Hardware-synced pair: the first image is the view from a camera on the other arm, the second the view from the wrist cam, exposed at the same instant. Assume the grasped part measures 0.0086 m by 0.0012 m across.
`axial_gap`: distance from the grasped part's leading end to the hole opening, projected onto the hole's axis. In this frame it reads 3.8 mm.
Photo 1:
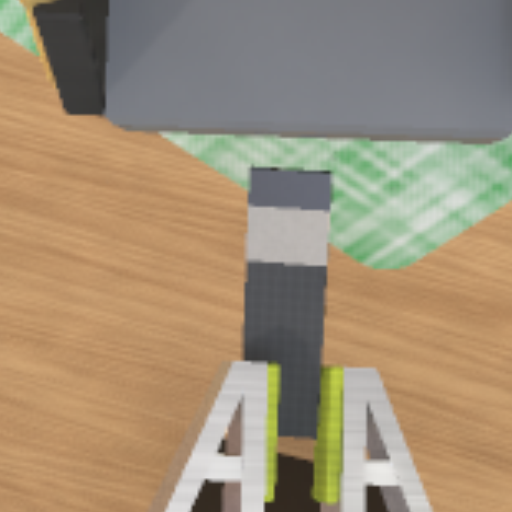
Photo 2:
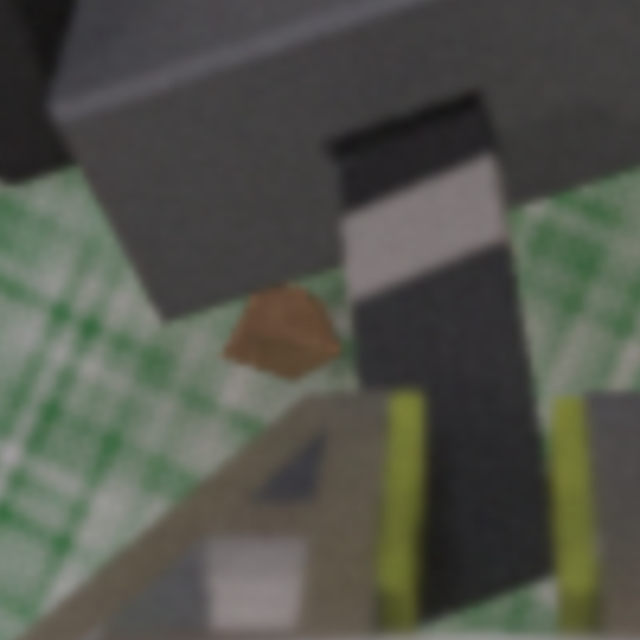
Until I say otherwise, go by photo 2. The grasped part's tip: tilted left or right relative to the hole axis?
left
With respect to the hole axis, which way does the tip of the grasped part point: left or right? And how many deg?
4 degrees left
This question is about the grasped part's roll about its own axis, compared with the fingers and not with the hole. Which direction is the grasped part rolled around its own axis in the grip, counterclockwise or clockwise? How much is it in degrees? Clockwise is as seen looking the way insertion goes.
26 degrees counterclockwise
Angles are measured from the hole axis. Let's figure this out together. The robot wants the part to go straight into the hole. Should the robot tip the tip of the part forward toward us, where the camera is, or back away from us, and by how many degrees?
Back away from us, 12 degrees.
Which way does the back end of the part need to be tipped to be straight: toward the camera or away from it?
The back end needs to be tipped toward the camera.
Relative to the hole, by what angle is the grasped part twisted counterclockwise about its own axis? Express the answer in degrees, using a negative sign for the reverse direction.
6
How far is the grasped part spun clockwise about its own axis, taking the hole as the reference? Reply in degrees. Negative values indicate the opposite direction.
-6
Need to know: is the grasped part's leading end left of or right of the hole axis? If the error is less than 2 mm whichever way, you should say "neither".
neither
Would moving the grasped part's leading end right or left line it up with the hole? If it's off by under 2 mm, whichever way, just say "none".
none
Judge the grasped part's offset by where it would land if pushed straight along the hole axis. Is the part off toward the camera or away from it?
toward
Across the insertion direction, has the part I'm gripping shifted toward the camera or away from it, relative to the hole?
It has shifted toward the camera.
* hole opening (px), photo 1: (283, 134)
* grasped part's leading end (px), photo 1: (291, 170)
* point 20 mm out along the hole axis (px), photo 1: (275, 322)
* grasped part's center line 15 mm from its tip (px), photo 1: (284, 307)
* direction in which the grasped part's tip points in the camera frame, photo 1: [0.03, -0.96, -0.28]
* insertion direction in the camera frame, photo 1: [0.04, -1.00, -0.08]
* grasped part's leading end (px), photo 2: (415, 143)
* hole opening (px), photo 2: (406, 131)
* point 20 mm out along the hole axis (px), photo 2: (408, 342)
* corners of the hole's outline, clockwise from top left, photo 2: (324, 144), (478, 93), (488, 117), (335, 168)
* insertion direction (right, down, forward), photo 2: [-0.05, -0.47, 0.88]
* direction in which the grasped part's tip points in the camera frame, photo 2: [-0.11, -0.63, 0.76]
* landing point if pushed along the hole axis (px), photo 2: (414, 108)
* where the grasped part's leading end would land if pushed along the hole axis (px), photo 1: (292, 134)
